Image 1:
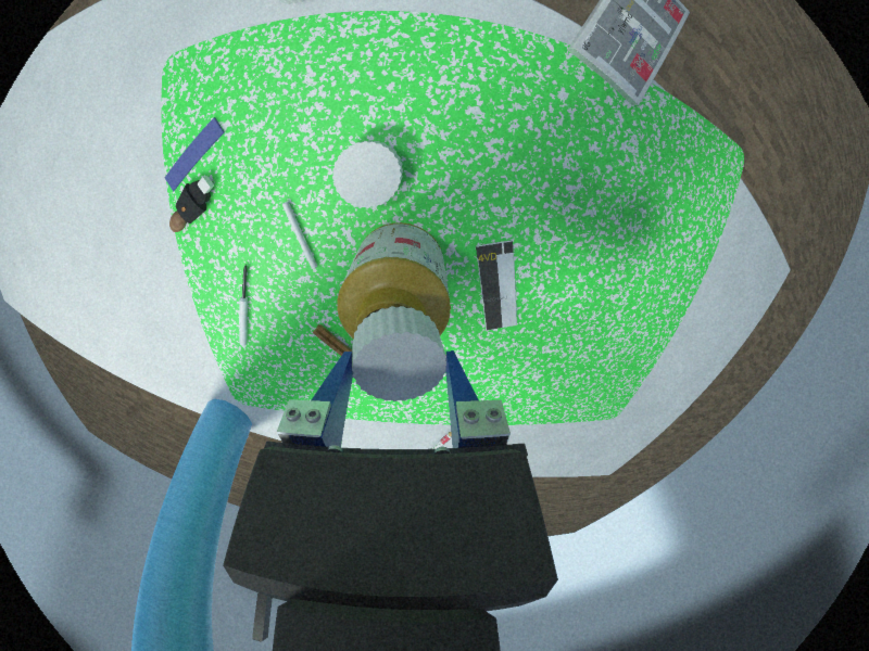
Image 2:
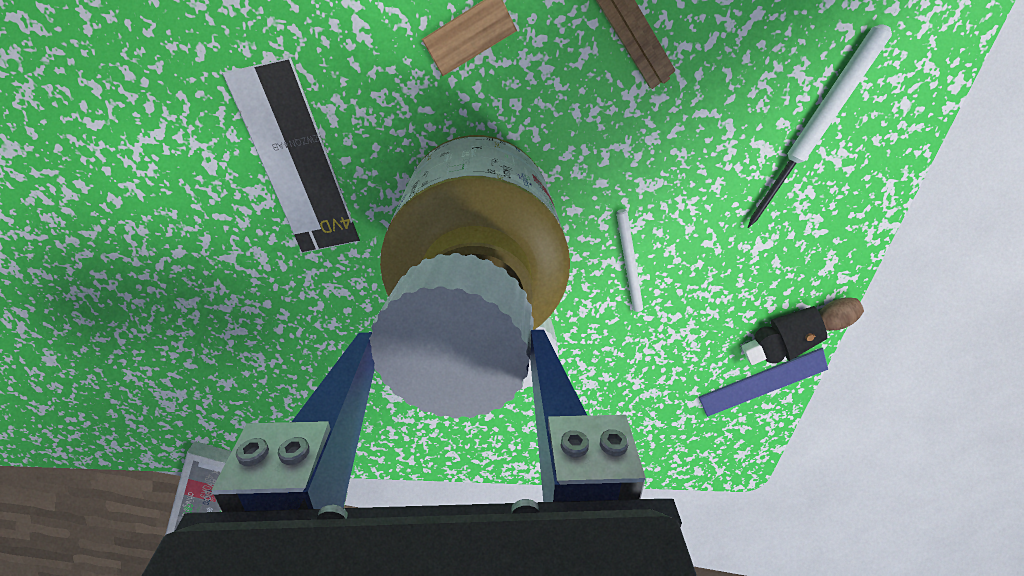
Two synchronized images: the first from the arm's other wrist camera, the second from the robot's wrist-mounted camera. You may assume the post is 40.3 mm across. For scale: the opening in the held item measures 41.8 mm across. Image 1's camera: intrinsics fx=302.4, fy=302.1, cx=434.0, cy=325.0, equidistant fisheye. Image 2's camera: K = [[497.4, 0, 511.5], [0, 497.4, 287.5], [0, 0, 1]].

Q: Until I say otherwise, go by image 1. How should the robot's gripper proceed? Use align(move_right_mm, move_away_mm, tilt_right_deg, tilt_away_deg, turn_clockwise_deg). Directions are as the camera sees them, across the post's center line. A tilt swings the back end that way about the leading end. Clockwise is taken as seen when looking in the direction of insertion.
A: align(-3.9, 1.7, -8, 1, 0)
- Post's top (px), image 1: [390, 332]
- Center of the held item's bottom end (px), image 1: [396, 343]
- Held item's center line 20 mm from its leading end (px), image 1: [400, 369]
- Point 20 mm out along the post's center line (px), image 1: [387, 356]
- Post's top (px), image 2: [475, 298]
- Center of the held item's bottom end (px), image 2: [461, 318]
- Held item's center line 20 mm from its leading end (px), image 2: [448, 356]
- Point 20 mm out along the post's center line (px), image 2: [474, 331]
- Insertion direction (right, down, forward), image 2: [-0.05, -0.48, 0.87]
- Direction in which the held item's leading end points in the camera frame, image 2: [0.10, -0.48, 0.87]
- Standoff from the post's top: 11 mm
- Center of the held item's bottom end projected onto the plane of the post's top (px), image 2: [463, 301]
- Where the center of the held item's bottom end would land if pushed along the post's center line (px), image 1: [397, 330]
